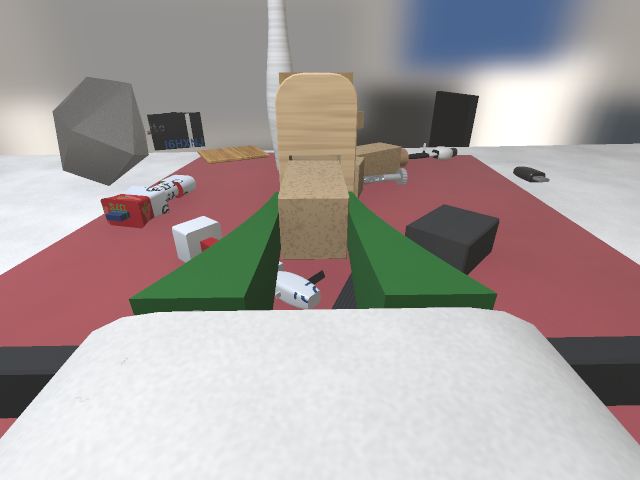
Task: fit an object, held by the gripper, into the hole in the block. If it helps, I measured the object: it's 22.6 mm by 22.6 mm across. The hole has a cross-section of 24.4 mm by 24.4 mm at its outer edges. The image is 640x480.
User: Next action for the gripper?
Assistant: It's lined up and straight, so push it straight in.

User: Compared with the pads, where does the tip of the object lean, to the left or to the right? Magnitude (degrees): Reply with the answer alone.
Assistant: 0°

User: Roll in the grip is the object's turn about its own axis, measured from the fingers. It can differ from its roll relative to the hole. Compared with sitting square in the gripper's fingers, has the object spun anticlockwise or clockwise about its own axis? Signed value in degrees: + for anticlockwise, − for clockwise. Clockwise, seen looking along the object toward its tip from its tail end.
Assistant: 0

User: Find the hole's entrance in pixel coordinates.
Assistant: [315, 180]

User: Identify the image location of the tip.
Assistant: [313, 184]

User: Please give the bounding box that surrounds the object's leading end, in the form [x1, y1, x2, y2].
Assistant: [288, 160, 338, 207]

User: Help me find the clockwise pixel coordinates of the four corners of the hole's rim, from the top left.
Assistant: [288, 155], [340, 155], [339, 204], [290, 204]

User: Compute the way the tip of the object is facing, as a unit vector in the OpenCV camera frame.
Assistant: [-0.02, -0.45, 0.89]

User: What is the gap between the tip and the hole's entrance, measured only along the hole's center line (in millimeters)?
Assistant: 8.1

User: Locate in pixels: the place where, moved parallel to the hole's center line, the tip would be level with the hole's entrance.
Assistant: [313, 179]
